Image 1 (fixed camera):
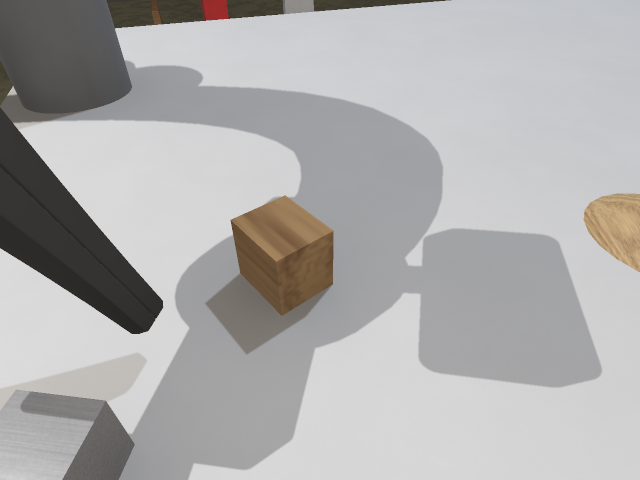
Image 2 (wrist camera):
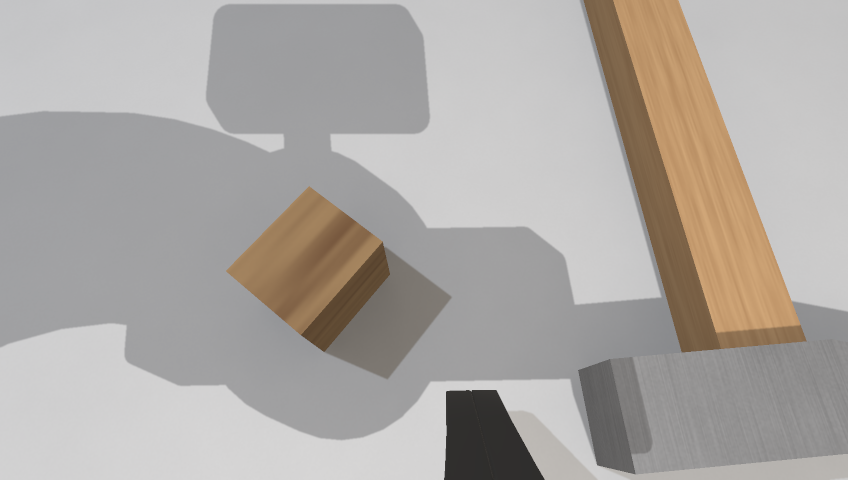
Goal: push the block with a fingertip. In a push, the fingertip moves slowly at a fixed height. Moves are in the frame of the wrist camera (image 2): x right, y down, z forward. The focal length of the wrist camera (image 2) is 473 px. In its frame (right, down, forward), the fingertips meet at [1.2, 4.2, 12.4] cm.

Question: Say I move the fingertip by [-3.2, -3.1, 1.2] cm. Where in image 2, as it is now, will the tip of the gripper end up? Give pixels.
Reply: [354, 277]

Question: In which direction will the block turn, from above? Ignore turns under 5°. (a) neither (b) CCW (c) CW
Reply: b

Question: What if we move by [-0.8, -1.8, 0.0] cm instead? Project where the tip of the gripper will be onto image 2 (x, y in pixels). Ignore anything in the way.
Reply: [441, 329]

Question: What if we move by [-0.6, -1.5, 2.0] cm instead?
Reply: [445, 327]
